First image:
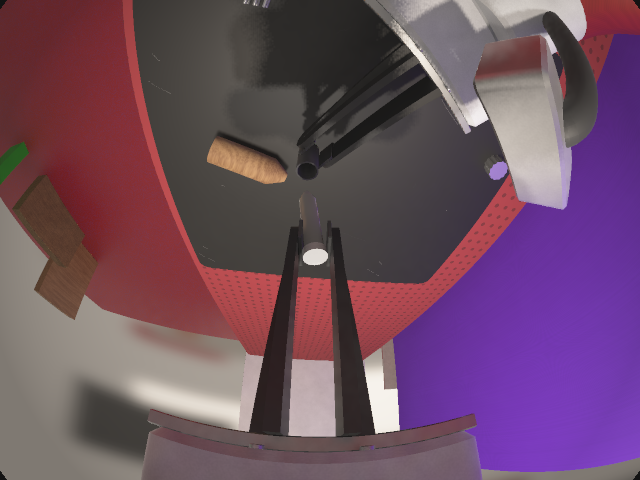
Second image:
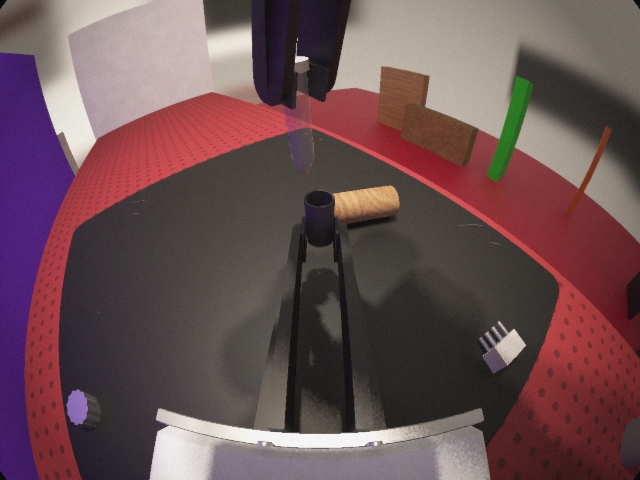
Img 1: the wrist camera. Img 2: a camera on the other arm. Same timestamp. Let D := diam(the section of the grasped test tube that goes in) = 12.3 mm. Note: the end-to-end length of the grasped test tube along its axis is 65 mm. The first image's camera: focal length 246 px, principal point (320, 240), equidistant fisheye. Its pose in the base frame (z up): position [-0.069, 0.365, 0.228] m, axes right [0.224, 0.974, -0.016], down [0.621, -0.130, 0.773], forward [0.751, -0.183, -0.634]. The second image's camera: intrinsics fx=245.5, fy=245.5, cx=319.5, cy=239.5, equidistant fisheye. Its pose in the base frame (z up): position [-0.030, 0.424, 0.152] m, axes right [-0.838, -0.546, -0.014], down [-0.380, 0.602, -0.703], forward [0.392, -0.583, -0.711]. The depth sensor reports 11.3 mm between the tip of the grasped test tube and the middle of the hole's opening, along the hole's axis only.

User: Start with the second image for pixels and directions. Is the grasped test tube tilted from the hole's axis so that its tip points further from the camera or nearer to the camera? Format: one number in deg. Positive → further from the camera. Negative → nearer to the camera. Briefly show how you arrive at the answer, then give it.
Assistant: Tip at (305, 173)
30 mm back along its center line: (299, 127)
If it were straight, that would be at (302, 124)
The difference has a component of 2.8 px nearer to the camera
At about 0.61 px/mm, that's 2.8 / 0.61 = 4.6 mm
Its rear end leans asin(4.6 / 30) = 9° that way, so its tip points further from the camera
Final answer: 9

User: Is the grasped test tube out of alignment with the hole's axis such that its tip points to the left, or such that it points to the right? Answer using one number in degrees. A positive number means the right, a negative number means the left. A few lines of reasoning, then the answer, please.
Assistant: Tip at (305, 173)
30 mm back along its center line: (299, 127)
If it were straight, that would be at (302, 124)
The difference has a component of 2.8 px to the left
At about 1.99 px/mm, that's 2.8 / 1.99 = 1.4 mm
Its rear end leans asin(1.4 / 30) = 3° that way, so its tip points to the right
Final answer: 3

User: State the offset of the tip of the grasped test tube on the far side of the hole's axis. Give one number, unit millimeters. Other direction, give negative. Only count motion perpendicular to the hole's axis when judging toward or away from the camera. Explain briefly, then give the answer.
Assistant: The second image: tip at (305, 173), hole at (319, 198)
The first image: tip at (306, 192), hole at (307, 171)
Let g be the gap along the axis, d the offset away from the second image's camera, and s the offset to the right in the second image
s ≈ -7.4 mm
In the second image it looks 14.4 mm out along the axis: 0.81 g + 0.58 d + 0.02 s = 14.4
In the first image it looks 0.9 mm across the axis (right is positive): -0.57 d - 0.82 s = 0.9
Solving: g = 11.5 mm, d = 9.1 mm
Final answer: 9.1
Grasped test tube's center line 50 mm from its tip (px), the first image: (312, 238)
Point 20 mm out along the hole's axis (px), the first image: (305, 187)
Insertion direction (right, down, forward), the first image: [0.01, -0.78, 0.63]
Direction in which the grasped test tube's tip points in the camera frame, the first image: [-0.12, -0.72, 0.69]
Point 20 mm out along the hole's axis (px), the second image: (318, 167)
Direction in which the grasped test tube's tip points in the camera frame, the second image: [0.06, 0.59, 0.81]
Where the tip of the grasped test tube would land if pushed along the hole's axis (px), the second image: (306, 190)
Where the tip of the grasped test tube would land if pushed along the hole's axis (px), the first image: (307, 183)

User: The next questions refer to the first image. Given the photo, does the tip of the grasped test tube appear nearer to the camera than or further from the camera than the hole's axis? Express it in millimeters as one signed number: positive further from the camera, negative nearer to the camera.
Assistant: 11.7

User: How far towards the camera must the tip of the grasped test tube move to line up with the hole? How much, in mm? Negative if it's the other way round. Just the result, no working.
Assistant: 11.7
